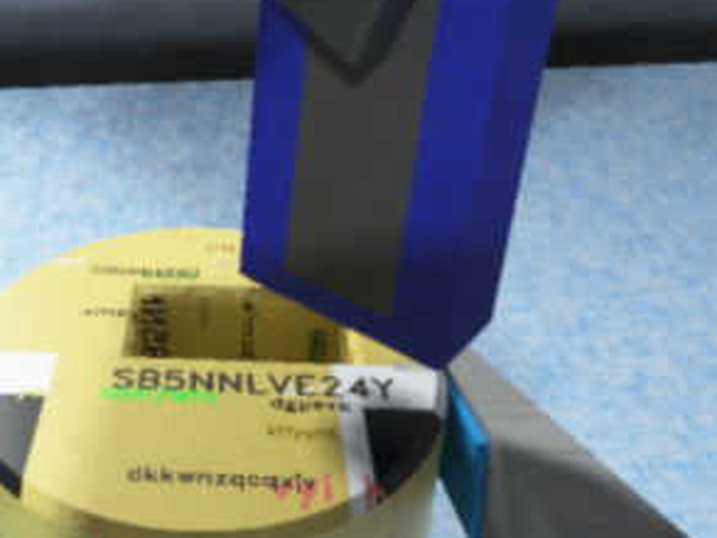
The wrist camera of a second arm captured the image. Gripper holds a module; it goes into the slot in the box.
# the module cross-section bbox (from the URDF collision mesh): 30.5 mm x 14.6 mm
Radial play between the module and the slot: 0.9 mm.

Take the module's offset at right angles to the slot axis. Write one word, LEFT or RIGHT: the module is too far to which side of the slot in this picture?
RIGHT

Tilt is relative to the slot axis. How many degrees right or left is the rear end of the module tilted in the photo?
2.9° right.

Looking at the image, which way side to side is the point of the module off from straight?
Left

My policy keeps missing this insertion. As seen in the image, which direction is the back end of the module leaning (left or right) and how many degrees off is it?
Right, 2.9 degrees

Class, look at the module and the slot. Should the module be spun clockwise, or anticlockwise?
anticlockwise

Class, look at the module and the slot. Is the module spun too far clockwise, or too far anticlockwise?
clockwise

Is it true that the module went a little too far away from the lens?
No

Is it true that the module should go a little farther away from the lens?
Yes

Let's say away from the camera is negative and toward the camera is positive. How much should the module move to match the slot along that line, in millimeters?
-10.5 mm
